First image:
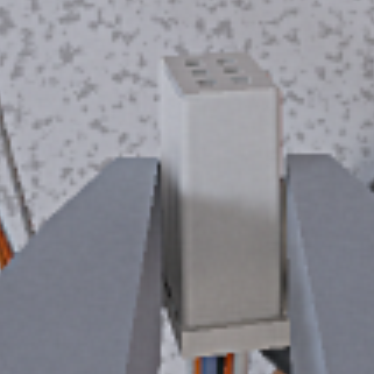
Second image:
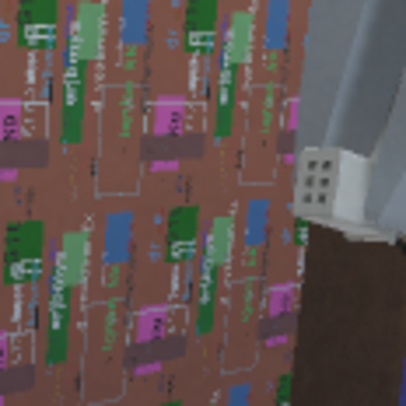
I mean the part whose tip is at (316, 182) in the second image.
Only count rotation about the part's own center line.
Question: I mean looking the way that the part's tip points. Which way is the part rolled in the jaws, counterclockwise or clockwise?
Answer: clockwise

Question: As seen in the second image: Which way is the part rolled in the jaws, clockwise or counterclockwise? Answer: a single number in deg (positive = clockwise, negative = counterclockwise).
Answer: -12
